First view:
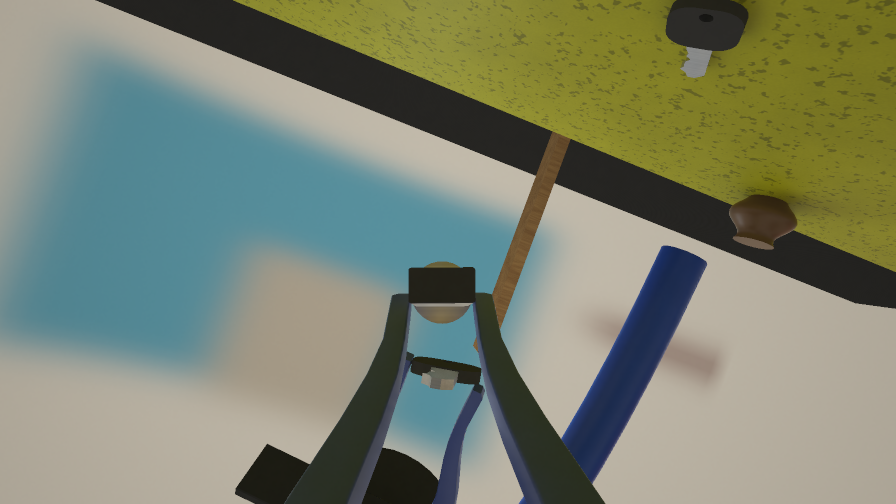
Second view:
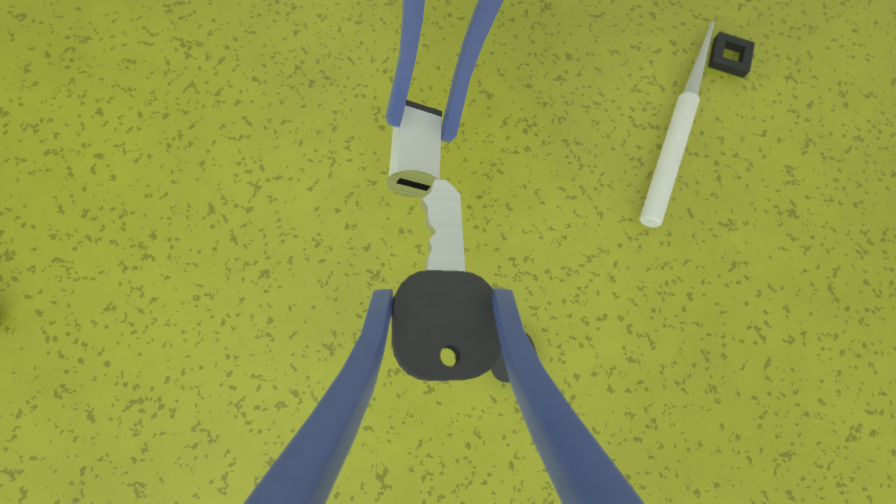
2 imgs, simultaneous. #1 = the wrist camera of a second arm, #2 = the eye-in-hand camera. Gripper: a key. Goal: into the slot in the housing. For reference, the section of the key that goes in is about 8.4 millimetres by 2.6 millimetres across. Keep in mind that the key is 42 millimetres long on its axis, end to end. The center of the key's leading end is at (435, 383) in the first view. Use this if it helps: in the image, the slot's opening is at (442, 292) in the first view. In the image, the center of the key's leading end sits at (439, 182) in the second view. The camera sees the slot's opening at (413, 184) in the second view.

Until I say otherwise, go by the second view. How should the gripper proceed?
Tilt the key's back end 5° to the left and 2° nearer to the camera, pivoting on its leading end. Twist it 10° clockwise, as seen from its back end. Move the key 6 mm to the left and 21 mm further from the camera. Then push it straight in.

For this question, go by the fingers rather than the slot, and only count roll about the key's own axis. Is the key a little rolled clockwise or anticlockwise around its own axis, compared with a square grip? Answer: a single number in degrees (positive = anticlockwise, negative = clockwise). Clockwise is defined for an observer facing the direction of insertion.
-14
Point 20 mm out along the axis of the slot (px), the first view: (442, 296)
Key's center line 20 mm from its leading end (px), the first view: (443, 374)
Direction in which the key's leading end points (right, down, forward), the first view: [-0.08, -0.13, -0.99]
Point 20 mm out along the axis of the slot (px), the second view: (409, 253)
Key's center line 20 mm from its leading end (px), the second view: (443, 269)
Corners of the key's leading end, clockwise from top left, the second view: (435, 179), (446, 180), (443, 185), (432, 184)
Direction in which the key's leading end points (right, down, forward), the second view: [-0.05, -0.94, 0.34]
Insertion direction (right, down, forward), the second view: [0.03, -0.92, 0.39]
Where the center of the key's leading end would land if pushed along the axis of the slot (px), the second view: (441, 139)
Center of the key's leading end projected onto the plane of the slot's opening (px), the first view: (435, 389)

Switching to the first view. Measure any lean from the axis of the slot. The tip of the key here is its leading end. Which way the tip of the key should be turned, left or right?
It should be turned to the right.

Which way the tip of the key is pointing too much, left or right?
It points too much to the left.
